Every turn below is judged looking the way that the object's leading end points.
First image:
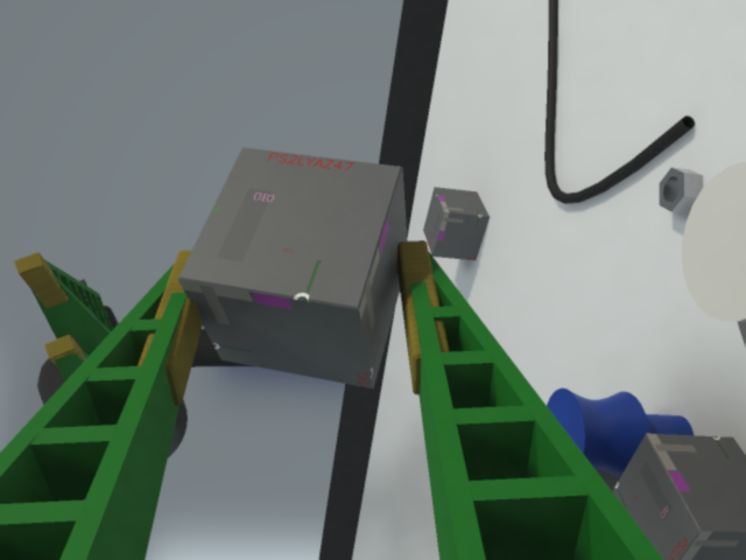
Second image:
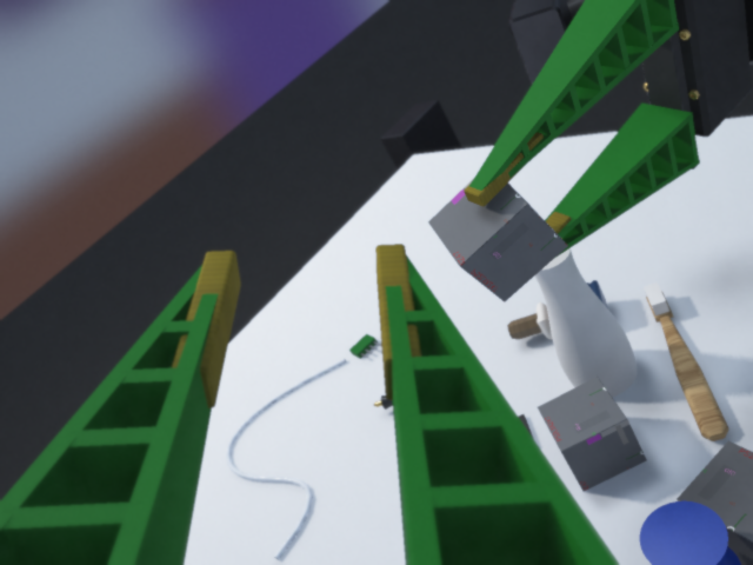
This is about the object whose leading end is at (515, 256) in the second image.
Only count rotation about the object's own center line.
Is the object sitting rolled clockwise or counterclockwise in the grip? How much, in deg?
clockwise, 16.7°
